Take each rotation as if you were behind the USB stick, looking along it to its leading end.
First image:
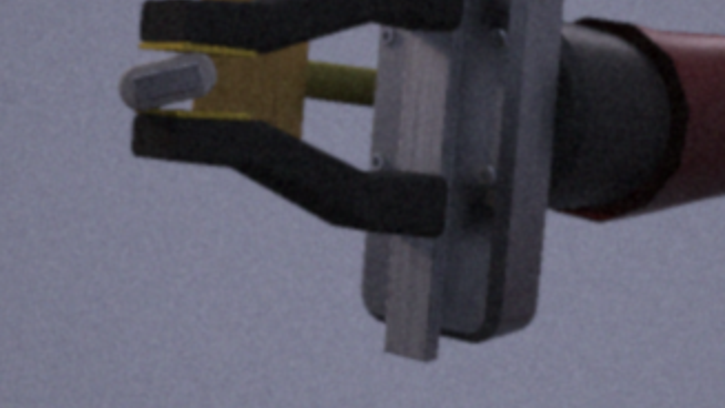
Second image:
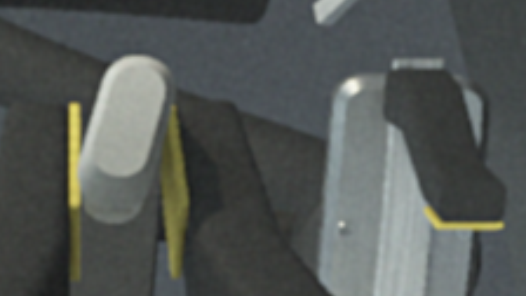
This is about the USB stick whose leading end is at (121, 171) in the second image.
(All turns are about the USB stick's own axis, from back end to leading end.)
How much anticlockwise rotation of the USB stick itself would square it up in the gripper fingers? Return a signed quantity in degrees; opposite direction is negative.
17

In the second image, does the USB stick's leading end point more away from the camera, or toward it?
Away

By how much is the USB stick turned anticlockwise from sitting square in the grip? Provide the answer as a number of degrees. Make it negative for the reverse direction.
-17
